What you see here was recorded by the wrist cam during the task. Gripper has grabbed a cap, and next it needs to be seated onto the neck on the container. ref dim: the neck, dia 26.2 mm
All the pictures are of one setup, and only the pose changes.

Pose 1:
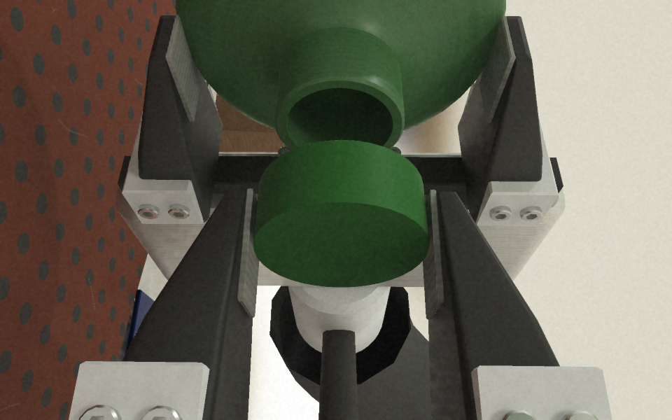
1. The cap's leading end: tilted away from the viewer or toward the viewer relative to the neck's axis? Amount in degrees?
0.4° toward
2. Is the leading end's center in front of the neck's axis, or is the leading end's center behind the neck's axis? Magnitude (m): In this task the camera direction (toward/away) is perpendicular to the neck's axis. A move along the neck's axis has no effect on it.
0.007 m behind
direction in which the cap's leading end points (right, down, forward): [0.00, -0.84, 0.54]

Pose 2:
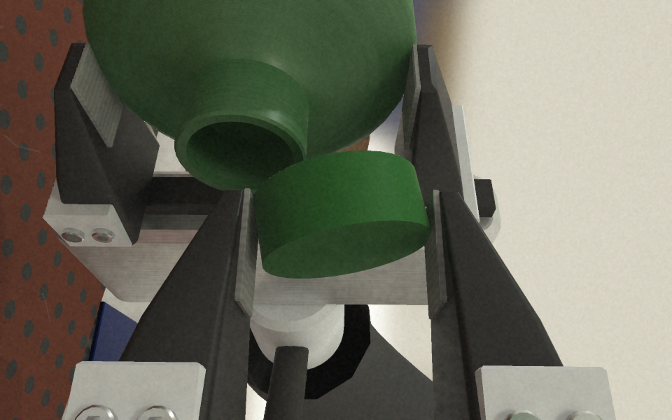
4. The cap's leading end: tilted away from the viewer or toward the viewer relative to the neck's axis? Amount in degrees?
10.9° toward
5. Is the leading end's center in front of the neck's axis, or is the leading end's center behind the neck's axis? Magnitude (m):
0.000 m
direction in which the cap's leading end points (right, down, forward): [-0.18, -0.92, 0.35]

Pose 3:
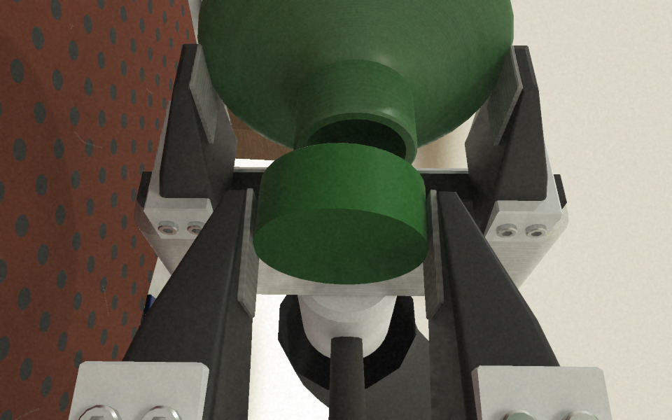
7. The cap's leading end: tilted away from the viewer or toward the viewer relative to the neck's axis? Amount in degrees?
3.2° toward
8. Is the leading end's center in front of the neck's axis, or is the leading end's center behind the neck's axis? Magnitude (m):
0.001 m in front
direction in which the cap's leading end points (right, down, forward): [0.04, -0.87, 0.50]

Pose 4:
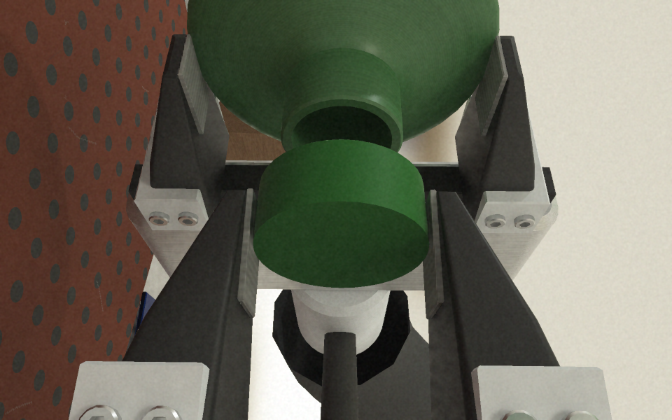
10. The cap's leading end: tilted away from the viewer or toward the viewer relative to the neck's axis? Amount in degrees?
0.0°
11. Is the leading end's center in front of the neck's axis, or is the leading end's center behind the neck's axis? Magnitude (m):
0.000 m
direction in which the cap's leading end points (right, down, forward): [0.01, -0.84, 0.55]

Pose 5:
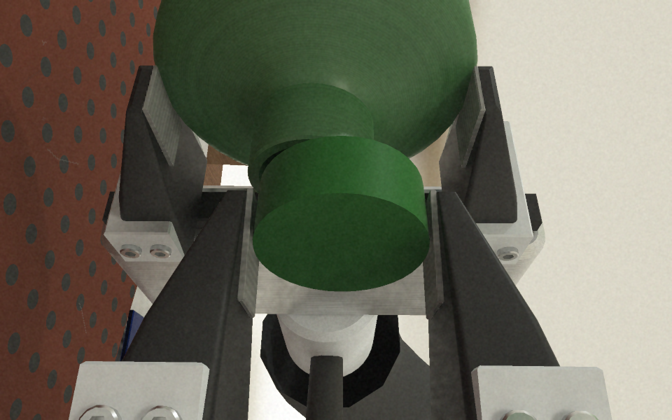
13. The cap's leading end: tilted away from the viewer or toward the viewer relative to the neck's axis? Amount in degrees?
4.0° away
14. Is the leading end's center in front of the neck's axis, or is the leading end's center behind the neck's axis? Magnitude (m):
0.001 m in front
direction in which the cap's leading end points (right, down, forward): [0.01, -0.79, 0.61]

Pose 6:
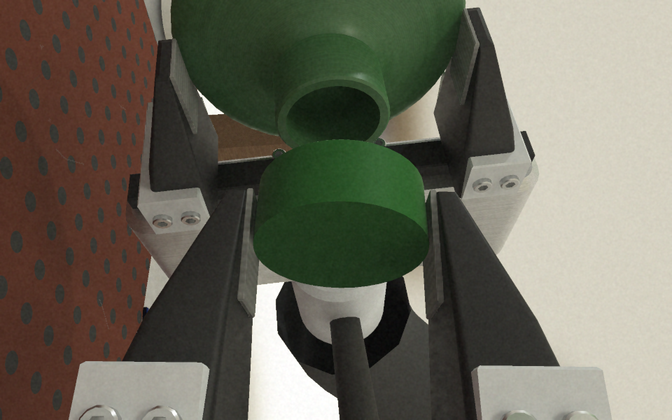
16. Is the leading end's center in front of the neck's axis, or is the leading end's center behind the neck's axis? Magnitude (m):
0.003 m in front
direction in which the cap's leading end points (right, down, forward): [0.01, -0.84, 0.55]

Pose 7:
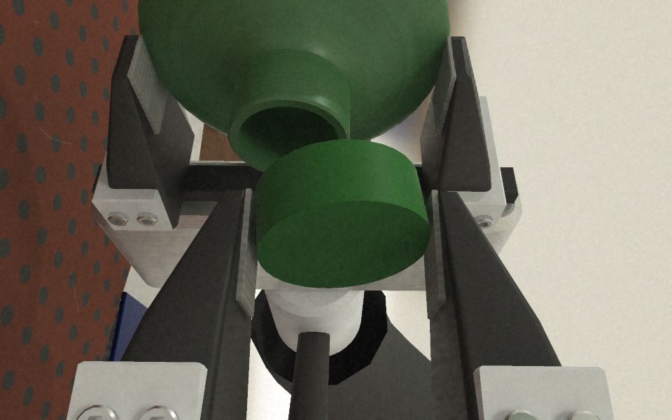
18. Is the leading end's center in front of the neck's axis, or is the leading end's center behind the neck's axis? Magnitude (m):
0.001 m in front
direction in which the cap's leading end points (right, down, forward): [-0.10, -0.83, 0.54]

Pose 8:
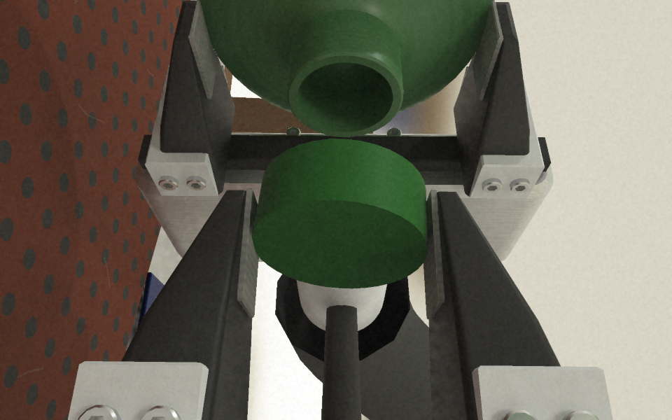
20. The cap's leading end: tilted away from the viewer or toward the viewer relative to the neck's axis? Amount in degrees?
0.5° away
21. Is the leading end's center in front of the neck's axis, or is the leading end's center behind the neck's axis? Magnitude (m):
0.001 m behind
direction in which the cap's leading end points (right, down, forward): [0.07, -0.83, 0.55]
